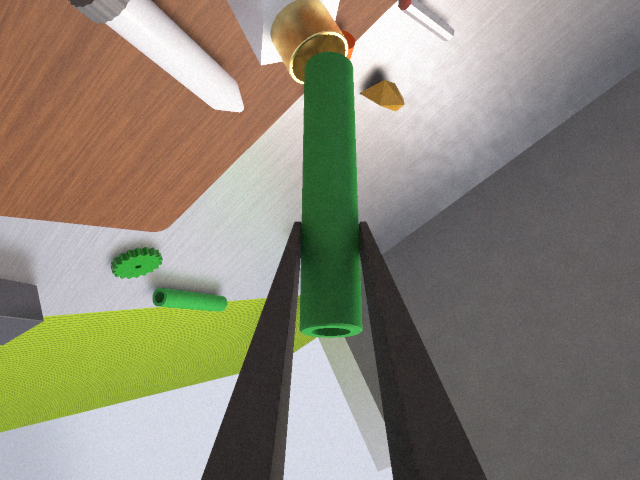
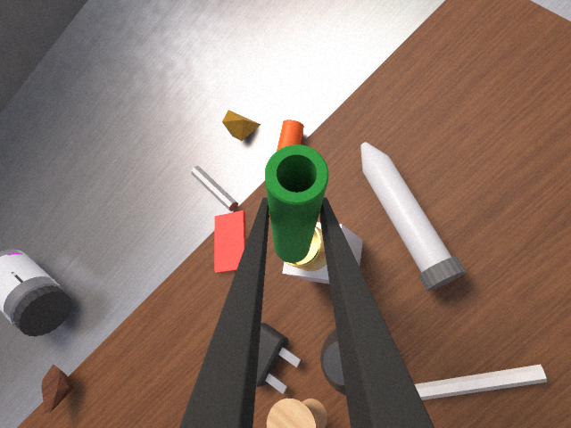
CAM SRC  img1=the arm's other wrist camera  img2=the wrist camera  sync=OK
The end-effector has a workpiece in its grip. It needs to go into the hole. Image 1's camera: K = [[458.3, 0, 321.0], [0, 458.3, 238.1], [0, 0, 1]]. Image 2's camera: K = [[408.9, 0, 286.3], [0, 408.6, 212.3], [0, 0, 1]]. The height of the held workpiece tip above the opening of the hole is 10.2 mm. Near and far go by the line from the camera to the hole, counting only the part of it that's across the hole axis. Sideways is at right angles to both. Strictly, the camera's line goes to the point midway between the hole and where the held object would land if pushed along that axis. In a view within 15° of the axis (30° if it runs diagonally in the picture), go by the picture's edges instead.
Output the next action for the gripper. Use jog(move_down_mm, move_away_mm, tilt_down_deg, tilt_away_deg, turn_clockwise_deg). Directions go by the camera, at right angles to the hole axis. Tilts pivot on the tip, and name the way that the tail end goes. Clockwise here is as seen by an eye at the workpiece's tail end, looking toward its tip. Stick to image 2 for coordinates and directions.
jog(-2.8, 1.4, 12, 21, 0)
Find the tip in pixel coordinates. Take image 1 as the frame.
(328, 70)
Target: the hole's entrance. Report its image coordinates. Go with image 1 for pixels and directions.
(319, 59)
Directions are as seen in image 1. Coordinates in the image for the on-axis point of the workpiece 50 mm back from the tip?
(329, 169)
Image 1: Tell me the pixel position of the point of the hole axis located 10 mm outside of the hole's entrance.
(328, 75)
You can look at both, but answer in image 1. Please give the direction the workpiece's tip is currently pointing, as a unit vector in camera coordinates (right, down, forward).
[0.00, -0.92, 0.39]
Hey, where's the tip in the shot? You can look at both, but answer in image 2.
(292, 245)
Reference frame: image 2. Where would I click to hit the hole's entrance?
(298, 243)
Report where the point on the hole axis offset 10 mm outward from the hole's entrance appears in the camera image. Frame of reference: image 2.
(292, 240)
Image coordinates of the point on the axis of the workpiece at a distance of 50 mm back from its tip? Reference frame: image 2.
(293, 223)
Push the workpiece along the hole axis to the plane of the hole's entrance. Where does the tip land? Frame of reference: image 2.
(298, 248)
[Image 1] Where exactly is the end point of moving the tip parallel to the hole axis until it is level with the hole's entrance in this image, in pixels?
(319, 54)
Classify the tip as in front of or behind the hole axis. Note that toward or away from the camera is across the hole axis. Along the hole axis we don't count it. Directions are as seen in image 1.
in front
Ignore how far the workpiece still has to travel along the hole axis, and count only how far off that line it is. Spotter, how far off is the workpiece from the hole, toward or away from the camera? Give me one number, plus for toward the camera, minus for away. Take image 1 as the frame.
+2.9 mm
